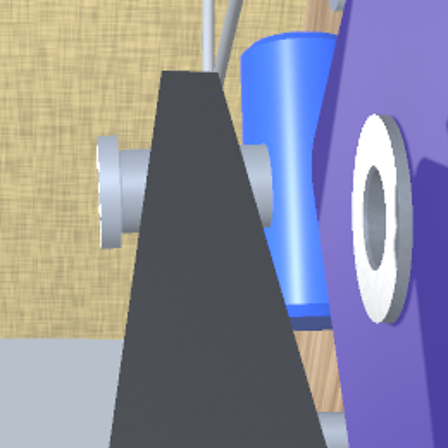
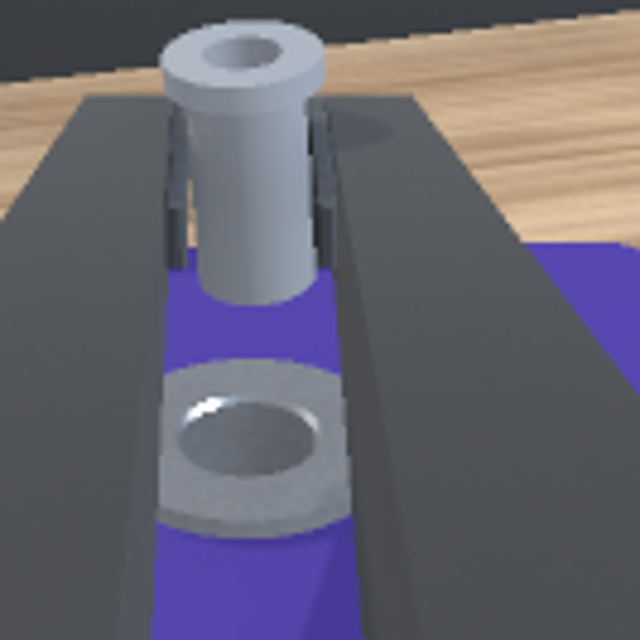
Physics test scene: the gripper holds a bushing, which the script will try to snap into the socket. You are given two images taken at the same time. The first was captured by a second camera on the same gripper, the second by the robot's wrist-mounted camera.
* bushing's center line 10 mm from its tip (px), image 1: [168, 189]
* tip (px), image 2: [257, 275]
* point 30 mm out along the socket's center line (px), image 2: [241, 34]

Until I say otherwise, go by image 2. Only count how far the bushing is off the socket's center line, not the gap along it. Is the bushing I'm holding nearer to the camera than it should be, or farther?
It's farther than it should be.

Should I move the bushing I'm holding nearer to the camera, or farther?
I should move it nearer.
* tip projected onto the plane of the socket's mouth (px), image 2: [259, 409]
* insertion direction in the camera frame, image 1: [1.00, 0.02, 0.03]
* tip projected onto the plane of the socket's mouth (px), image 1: [371, 186]
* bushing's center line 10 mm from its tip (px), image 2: [248, 146]

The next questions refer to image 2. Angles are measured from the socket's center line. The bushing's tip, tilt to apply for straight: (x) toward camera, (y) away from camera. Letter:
x
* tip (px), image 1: [266, 185]
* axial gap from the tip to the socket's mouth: 10.6 mm
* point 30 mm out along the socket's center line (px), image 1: [75, 214]
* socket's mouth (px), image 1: [374, 217]
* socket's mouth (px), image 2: [248, 434]
